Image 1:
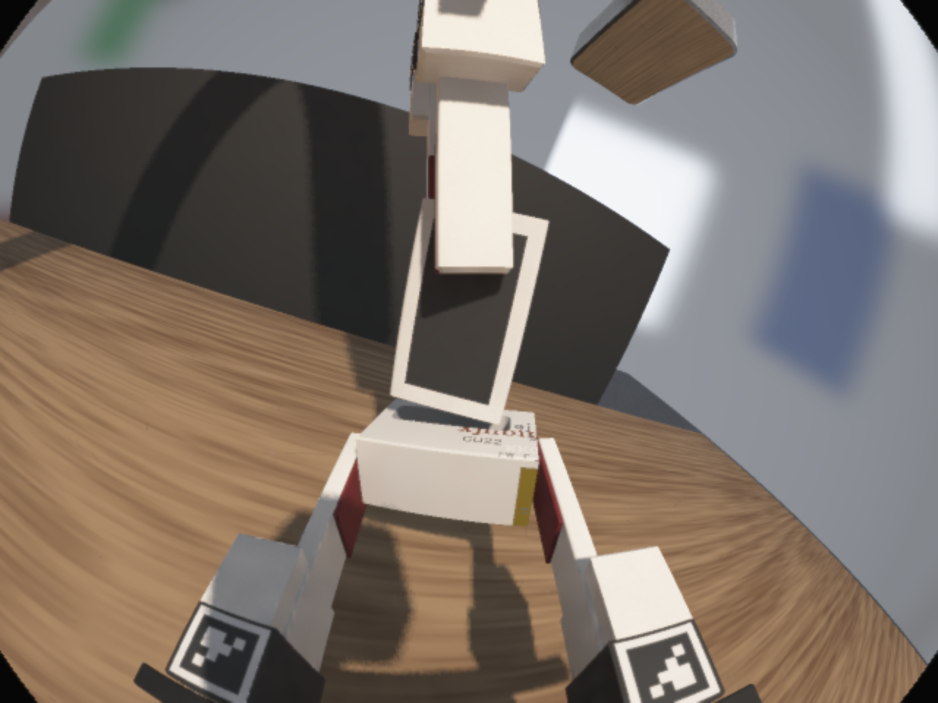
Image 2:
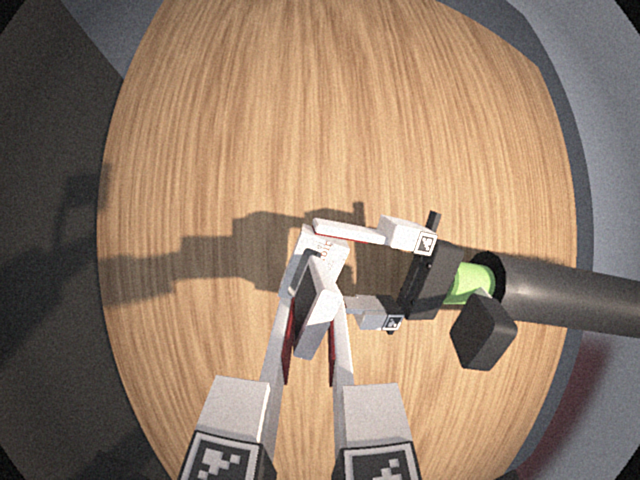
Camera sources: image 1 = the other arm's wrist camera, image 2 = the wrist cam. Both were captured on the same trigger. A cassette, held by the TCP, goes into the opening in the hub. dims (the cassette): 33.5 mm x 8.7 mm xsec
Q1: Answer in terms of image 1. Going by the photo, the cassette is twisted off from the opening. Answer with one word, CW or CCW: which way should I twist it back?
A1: CCW

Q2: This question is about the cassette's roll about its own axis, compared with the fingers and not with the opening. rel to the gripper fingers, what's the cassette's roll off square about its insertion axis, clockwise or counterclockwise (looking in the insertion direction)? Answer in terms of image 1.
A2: clockwise

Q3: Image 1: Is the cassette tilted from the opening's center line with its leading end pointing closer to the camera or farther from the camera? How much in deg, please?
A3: Farther, 4°

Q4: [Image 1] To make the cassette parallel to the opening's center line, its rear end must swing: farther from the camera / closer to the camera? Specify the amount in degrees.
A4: Farther, 4°

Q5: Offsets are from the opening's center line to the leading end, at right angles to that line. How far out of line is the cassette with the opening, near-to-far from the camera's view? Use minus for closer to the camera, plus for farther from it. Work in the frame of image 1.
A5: -2.3 mm

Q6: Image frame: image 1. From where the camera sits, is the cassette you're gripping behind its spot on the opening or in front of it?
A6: In front

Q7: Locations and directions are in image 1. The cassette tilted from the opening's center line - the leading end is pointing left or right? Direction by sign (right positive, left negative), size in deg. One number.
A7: -9

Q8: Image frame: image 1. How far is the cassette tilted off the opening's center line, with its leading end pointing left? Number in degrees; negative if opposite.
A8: 9

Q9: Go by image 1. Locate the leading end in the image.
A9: (446, 404)

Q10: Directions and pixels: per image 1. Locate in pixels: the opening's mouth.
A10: (451, 417)

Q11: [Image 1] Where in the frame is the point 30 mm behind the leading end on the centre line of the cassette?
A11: (466, 305)

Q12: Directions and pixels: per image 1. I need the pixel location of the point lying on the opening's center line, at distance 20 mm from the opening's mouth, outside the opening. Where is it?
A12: (454, 354)

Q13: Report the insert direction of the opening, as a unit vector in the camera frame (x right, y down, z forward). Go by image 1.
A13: [-0.05, 0.98, 0.22]

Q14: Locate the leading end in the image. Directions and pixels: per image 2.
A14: (306, 281)

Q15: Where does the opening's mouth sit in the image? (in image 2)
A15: (303, 274)

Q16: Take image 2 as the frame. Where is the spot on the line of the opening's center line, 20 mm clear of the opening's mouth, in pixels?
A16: (302, 290)

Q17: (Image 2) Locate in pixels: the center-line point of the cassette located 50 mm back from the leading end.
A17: (315, 320)

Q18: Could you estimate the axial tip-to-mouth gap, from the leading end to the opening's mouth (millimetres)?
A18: 5.3 mm

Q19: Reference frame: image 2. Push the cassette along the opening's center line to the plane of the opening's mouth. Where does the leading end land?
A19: (306, 277)

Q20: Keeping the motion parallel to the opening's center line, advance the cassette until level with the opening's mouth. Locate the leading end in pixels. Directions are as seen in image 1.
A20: (445, 420)

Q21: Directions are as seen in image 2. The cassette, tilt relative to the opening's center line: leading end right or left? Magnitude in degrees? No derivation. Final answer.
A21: Left, 5°

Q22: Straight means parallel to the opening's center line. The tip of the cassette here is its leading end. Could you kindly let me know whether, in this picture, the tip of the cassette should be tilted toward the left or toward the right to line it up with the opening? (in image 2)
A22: The tip should be tilted toward the right.
